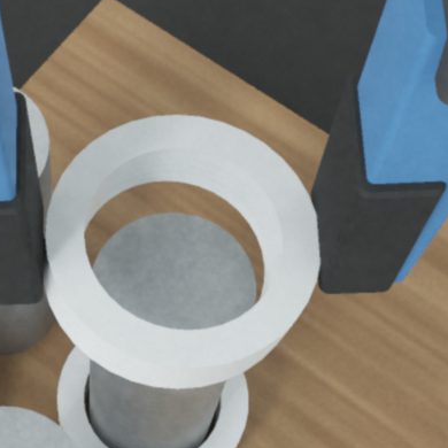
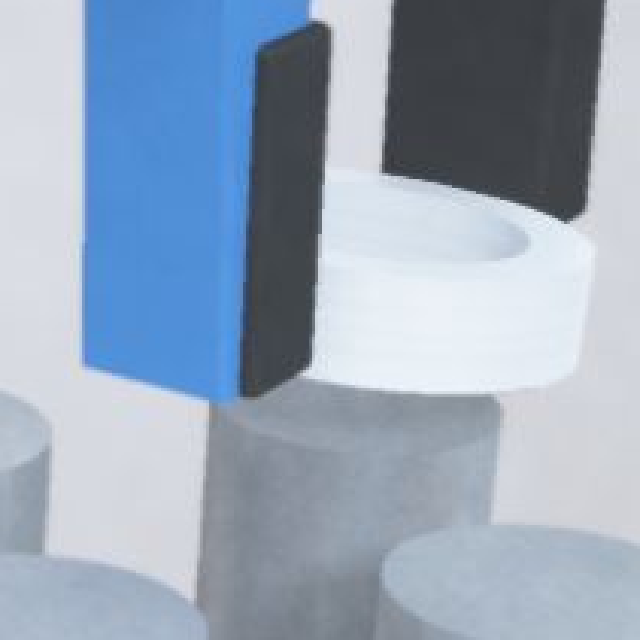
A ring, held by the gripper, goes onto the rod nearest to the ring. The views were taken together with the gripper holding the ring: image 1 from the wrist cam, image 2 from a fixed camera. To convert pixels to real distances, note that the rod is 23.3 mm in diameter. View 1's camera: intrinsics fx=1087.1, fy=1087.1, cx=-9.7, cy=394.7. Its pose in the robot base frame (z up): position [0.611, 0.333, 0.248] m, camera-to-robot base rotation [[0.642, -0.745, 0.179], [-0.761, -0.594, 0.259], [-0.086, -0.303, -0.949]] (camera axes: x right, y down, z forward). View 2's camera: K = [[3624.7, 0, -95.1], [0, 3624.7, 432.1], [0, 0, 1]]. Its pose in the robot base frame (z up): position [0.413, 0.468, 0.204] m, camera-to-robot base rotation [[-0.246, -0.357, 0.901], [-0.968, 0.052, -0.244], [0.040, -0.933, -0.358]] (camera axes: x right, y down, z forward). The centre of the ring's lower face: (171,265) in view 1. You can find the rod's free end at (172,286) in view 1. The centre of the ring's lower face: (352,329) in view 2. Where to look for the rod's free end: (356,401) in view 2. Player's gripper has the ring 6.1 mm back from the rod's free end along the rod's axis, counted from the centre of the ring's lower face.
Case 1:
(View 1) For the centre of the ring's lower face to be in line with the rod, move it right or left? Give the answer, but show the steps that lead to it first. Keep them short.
Lower end at (171,265), rod at (172,286)
Gap along the axis ≈ 6.1 mm
Pushed straight on, it lands at (168,282)
Its miss has a component of 4.8 px left
Scale that way ≈ 7.13 px/mm
Offset = 4.8 / 7.13 = 0.7 mm
=> Right
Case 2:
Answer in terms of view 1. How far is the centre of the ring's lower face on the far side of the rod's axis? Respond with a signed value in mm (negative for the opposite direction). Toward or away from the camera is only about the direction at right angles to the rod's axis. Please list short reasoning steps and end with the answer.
View 1: lower end at (171,265), rod at (172,286)
View 2: lower end at (352,329), rod at (356,401)
Let g be the gap along the axis, d the offset away from view 1's camera, and s the offset to the right in view 1
s ≈ -0.7 mm
In view 1 it looks 2.9 mm out along the axis: 0.4 g + 0.92 d = 2.9
In view 2 it looks 5.6 mm out along the axis: 0.94 g + 0.22 d + 0.27 s = 5.6
Solving: g = 6.0 mm, d = 0.5 mm
=> 0.5
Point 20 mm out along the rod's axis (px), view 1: (184,222)
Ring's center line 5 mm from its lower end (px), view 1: (177,249)
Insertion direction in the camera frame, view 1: [0.09, 0.30, 0.95]
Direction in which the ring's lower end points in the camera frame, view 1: [-0.01, 0.29, 0.96]
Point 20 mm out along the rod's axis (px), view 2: (378,161)
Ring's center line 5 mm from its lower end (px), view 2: (361,269)
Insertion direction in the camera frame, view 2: [-0.04, 0.93, 0.36]
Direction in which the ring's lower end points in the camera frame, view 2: [-0.11, 0.95, 0.29]
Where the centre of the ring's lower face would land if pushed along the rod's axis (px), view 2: (346,401)
